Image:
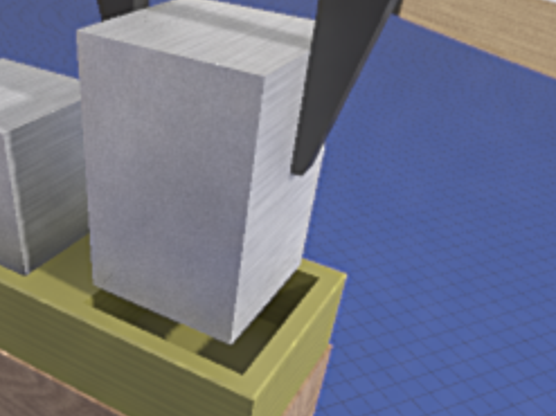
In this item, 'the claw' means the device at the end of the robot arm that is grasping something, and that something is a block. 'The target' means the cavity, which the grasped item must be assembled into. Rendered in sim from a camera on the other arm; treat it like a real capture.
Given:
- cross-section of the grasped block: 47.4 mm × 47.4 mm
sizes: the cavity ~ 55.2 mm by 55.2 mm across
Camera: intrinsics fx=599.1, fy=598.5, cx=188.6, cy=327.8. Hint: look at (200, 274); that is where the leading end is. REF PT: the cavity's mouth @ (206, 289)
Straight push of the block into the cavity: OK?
Yes. It's lined up and straight, so slide it straight in.

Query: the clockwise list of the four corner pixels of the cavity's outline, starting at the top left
(82, 303), (179, 226), (320, 277), (243, 375)

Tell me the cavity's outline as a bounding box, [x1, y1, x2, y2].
[82, 226, 320, 375]

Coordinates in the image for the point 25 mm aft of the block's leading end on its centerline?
(205, 203)

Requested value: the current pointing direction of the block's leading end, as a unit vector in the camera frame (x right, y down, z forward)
[-0.05, 0.76, 0.65]

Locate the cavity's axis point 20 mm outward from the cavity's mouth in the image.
(210, 235)

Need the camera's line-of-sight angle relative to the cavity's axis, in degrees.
53

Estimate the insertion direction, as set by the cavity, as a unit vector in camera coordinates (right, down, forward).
[-0.05, 0.76, 0.65]

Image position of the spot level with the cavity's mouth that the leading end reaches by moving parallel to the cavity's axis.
(199, 287)
